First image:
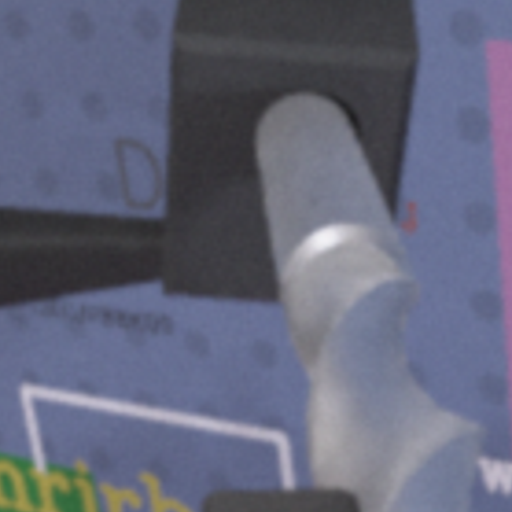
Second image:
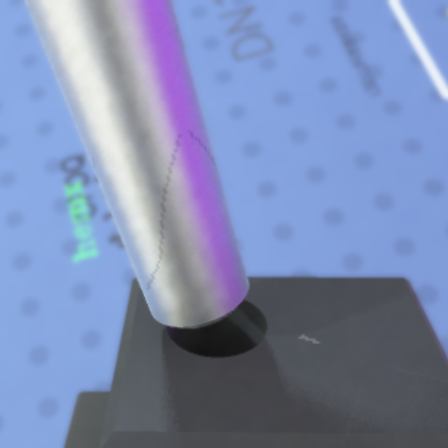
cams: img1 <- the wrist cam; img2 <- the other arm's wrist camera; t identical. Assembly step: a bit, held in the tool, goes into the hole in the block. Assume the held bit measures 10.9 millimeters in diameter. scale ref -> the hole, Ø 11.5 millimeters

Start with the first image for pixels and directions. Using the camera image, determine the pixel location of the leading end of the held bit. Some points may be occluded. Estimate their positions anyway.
[303, 138]

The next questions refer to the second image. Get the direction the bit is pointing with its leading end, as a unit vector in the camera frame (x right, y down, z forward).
[0.27, 0.78, 0.56]

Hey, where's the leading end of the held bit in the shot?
[202, 303]

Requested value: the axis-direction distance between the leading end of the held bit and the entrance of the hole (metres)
0.0038

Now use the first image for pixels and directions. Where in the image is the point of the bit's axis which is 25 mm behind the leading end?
[320, 196]

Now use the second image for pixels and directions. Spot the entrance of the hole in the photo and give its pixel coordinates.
[216, 323]

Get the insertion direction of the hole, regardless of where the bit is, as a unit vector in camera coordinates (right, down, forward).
[0.00, 0.78, 0.63]

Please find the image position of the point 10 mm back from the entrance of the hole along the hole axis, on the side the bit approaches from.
[218, 247]

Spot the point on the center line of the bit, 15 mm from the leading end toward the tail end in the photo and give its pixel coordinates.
[157, 172]

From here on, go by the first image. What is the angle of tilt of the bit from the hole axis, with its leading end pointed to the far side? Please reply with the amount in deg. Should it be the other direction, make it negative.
15

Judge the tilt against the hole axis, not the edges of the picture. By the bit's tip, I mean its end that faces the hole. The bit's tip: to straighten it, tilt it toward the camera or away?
Toward, by 15°.

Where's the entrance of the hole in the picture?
[313, 136]

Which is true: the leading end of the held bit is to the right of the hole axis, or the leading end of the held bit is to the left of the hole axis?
Left

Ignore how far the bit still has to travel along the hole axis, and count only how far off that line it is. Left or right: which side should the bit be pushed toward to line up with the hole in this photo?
right

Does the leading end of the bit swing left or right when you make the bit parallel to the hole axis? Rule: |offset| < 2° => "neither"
Right

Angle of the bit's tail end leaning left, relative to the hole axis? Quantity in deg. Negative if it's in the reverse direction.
-4

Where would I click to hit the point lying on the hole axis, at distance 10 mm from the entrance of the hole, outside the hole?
[312, 179]

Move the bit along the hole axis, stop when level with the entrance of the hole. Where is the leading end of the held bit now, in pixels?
[303, 123]

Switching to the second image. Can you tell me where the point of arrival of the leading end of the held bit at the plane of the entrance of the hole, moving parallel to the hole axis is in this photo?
[202, 330]

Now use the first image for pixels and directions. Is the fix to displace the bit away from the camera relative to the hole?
Yes

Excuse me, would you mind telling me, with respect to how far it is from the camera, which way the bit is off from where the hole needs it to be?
Too near the camera

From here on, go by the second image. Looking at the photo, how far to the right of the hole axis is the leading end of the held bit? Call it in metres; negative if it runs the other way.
-0.0016

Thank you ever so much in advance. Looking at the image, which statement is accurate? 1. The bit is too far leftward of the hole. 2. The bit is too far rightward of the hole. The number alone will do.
1
